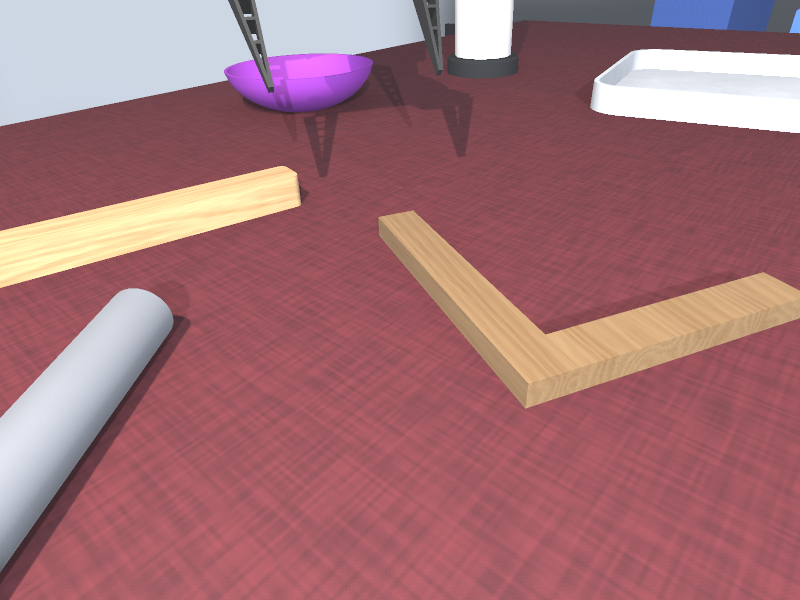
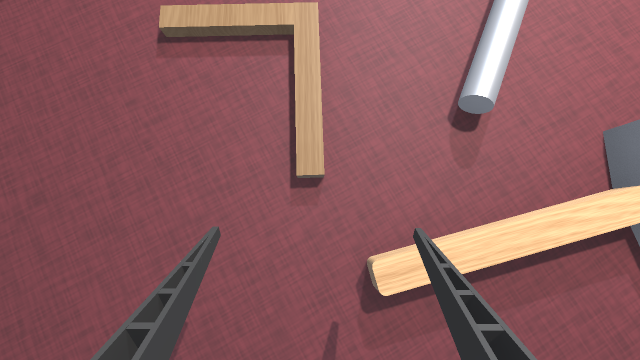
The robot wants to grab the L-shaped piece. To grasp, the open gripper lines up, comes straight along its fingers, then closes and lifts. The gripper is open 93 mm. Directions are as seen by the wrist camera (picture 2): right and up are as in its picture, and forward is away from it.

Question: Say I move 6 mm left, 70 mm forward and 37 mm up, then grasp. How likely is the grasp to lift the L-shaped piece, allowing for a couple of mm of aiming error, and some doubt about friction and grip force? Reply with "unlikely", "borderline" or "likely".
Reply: borderline
